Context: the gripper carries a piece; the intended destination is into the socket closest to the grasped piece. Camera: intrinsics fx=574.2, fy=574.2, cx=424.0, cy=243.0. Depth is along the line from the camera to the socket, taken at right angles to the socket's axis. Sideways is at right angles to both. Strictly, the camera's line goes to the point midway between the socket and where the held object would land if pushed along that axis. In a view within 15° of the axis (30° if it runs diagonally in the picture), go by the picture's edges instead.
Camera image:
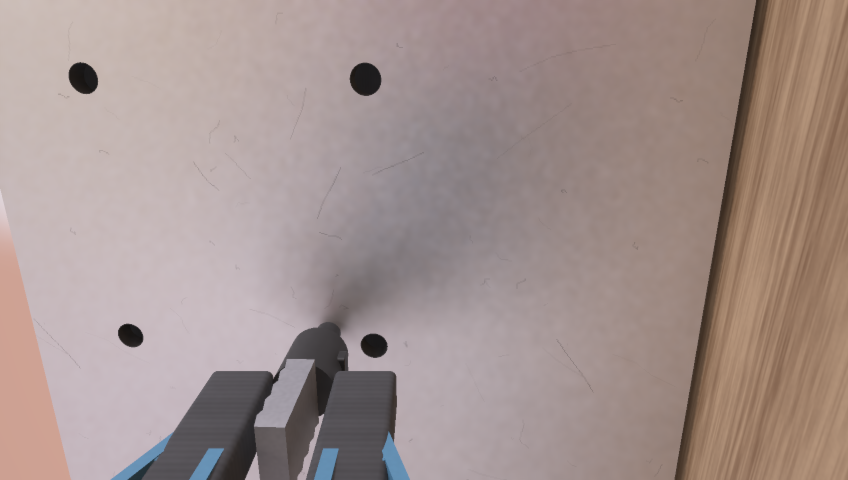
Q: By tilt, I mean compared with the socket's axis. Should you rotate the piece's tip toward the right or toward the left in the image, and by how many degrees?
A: Toward the right, 2°
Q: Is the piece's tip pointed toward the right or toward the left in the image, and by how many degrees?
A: Toward the left, 2°
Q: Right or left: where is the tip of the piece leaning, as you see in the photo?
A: left
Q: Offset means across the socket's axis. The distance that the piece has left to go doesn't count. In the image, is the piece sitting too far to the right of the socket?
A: No
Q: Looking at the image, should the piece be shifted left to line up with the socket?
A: No
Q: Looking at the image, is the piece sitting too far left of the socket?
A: Yes
